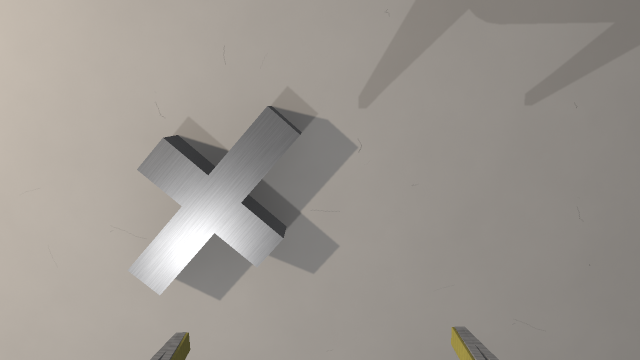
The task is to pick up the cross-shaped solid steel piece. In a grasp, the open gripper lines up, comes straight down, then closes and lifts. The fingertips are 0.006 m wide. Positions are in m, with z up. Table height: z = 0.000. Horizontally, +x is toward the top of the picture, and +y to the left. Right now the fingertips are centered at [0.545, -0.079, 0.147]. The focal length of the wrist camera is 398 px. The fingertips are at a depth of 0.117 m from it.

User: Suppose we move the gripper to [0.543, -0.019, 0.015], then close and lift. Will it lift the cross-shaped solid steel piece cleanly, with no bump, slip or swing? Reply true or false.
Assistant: true

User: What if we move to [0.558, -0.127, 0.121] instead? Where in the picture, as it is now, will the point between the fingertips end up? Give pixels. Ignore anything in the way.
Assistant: [455, 261]

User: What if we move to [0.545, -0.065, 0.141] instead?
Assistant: [274, 327]
